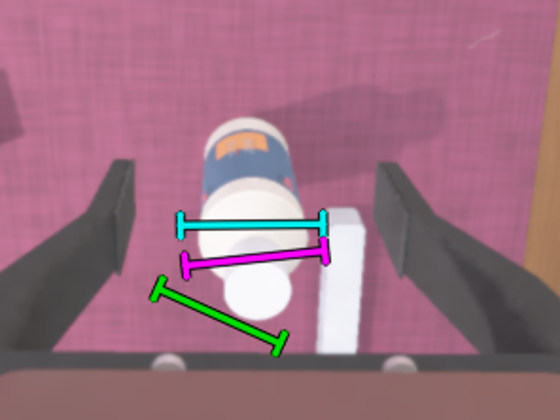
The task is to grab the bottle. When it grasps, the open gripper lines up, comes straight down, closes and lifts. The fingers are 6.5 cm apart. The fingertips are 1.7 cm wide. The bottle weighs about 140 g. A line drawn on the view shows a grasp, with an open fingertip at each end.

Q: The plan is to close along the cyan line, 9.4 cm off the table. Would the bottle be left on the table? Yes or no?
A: Yes
